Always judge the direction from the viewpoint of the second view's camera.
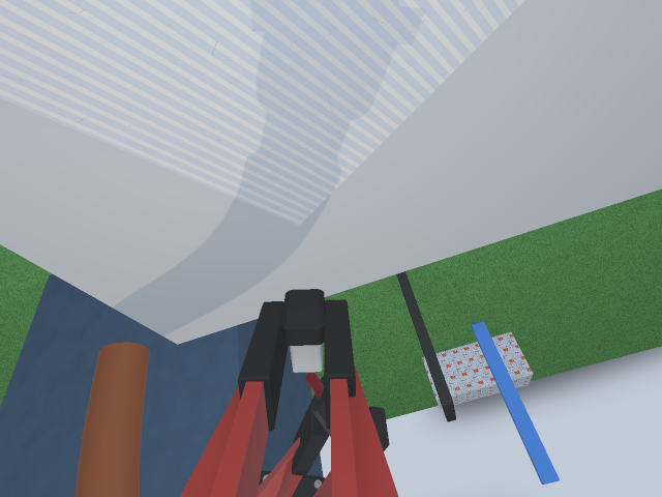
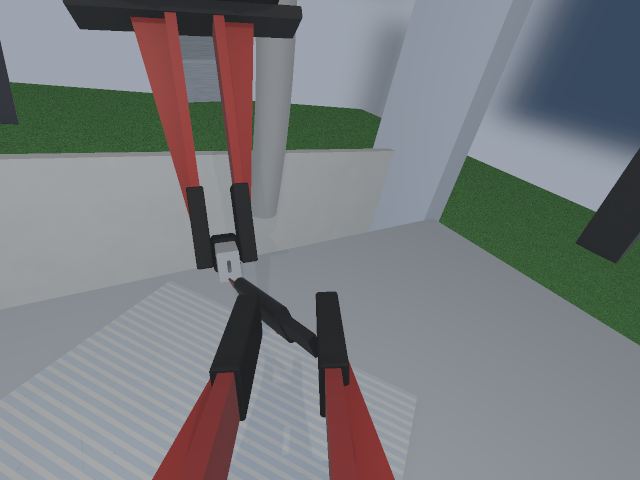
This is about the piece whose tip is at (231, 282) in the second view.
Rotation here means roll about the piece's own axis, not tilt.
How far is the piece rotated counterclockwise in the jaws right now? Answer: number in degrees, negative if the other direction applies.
22
